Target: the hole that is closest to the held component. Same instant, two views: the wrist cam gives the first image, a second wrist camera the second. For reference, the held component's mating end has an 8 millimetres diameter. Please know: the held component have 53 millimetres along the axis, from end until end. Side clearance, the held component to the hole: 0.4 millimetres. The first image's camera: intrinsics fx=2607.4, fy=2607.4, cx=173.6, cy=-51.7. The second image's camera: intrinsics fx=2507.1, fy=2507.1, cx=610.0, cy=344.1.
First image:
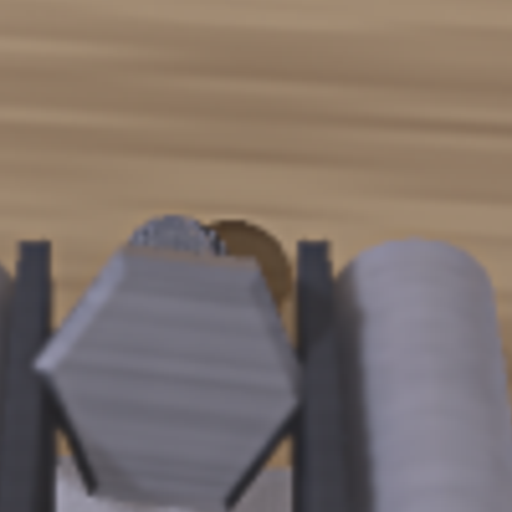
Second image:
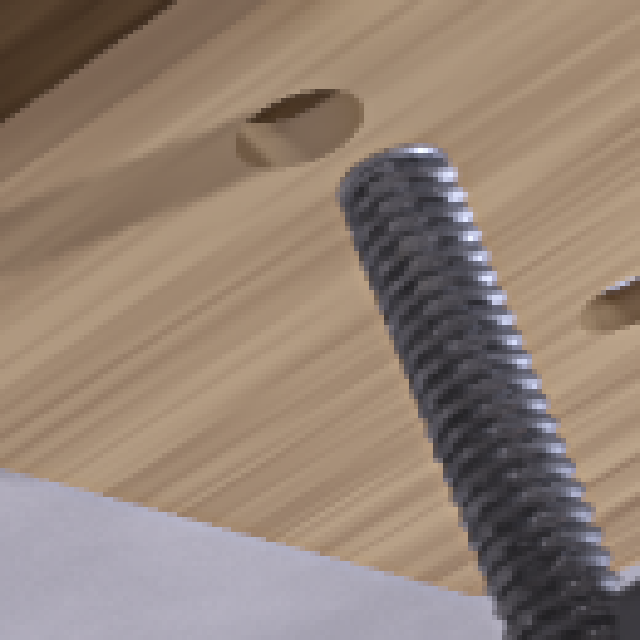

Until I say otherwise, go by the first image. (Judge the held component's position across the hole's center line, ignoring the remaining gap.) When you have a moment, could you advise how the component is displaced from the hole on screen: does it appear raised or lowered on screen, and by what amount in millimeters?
Raised, 1.5 mm
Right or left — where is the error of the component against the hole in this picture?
Left
